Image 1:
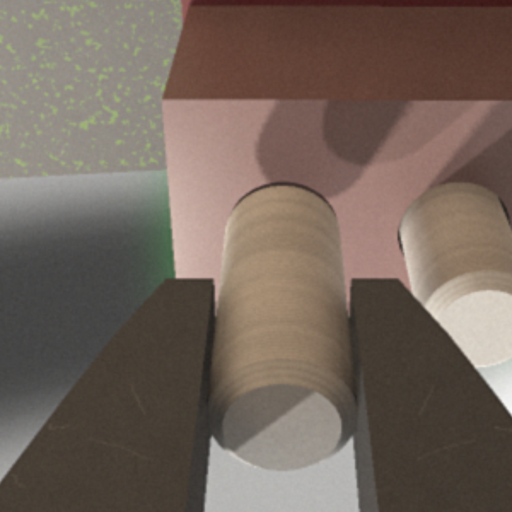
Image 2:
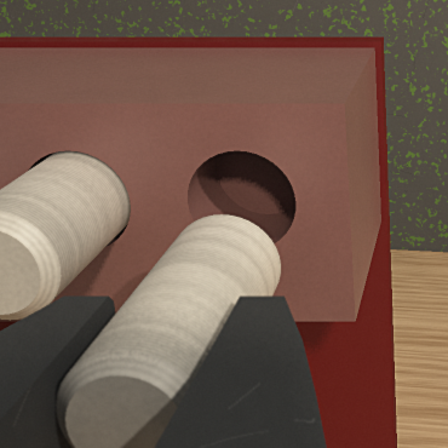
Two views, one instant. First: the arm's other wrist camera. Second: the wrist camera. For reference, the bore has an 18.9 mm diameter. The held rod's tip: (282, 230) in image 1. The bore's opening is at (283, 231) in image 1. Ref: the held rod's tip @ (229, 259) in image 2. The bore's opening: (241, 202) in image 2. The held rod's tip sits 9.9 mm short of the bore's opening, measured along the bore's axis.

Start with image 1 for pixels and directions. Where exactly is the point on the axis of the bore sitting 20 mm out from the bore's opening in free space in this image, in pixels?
(282, 300)

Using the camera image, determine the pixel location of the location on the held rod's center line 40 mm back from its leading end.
(282, 404)

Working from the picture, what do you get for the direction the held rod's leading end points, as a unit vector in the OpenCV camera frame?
[0.00, -0.57, 0.82]

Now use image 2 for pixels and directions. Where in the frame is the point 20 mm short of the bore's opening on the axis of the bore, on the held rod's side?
(207, 251)

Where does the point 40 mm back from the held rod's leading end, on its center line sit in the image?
(139, 405)

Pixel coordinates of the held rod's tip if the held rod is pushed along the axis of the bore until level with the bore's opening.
(245, 234)

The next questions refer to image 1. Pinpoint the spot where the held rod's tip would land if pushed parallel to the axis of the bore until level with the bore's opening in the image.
(282, 199)

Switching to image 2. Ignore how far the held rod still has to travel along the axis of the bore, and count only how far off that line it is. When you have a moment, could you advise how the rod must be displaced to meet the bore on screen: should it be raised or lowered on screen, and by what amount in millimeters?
Raised, 6 mm

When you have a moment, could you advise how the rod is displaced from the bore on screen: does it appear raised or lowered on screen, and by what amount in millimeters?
Lowered, 6 mm

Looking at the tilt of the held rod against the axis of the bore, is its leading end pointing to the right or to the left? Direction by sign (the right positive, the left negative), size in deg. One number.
0

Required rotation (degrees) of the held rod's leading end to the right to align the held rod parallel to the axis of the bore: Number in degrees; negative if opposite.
0
